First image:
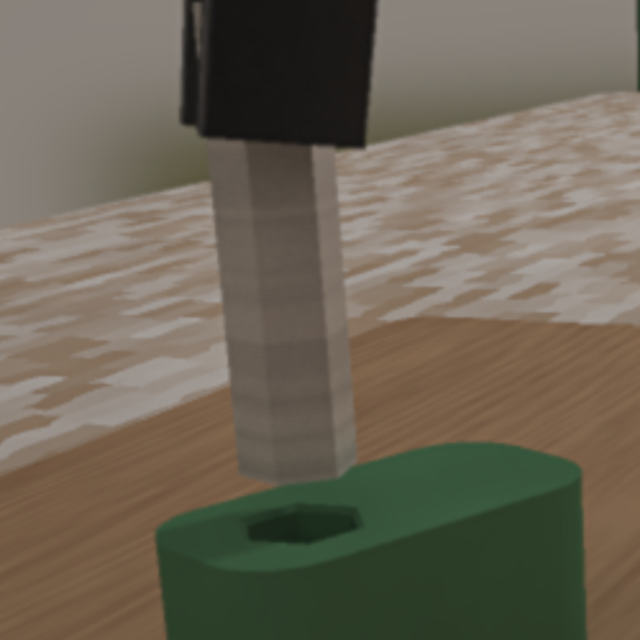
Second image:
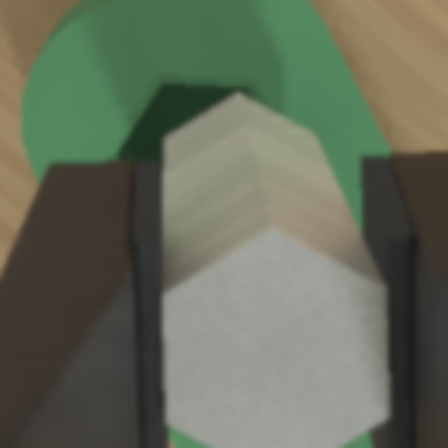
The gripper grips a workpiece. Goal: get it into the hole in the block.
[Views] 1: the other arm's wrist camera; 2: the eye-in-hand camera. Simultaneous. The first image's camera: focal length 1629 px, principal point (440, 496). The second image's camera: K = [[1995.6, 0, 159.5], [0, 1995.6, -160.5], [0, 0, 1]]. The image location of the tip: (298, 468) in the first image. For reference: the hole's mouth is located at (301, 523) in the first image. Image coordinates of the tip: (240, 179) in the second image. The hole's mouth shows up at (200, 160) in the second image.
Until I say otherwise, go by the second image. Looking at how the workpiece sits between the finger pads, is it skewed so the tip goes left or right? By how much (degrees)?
0 degrees

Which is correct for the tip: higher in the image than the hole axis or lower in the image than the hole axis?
Lower
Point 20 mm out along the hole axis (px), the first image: (289, 386)
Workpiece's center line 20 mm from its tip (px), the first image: (287, 331)
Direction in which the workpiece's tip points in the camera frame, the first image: [0.06, 0.95, 0.30]
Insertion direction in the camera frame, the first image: [0.06, 0.95, 0.30]
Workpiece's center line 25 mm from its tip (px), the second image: (251, 232)
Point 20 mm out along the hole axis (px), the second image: (204, 197)
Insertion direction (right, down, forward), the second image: [0.00, -0.01, 1.00]
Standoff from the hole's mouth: 7.1 mm
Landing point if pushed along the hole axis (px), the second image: (238, 166)
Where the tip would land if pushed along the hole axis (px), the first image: (302, 514)
